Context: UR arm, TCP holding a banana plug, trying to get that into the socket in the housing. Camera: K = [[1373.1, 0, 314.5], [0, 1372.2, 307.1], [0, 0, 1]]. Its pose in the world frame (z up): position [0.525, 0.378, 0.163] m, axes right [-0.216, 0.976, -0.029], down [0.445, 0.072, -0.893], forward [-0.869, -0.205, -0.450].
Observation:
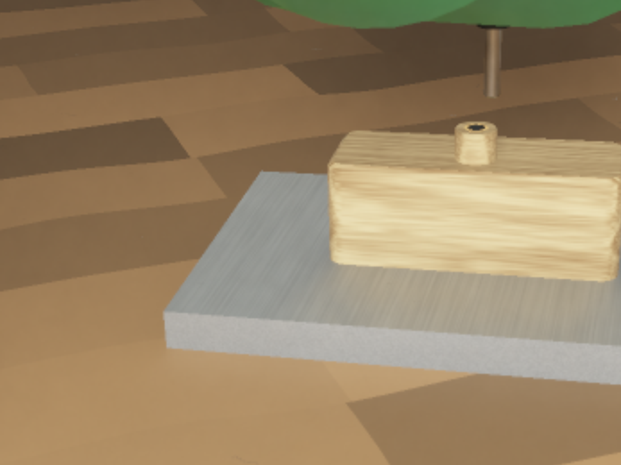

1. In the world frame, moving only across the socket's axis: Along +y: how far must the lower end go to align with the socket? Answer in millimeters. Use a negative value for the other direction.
-4

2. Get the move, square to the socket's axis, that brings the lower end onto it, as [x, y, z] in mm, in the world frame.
[-3.8, -4.0, 0.0]

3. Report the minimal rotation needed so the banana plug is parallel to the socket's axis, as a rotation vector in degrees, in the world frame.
[0, 0, 0]

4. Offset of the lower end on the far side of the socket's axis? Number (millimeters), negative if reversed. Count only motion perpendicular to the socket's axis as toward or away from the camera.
-4
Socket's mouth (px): (476, 127)
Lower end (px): (491, 96)
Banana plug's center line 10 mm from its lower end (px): (492, 57)
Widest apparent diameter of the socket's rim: 18 px
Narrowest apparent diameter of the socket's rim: 6 px
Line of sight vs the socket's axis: 71°
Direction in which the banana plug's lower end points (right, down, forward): [0.03, 0.89, 0.45]
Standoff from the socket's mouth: 10 mm
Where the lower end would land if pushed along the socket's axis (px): (490, 133)
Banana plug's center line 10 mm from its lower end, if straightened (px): (492, 57)
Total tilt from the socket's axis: 0°
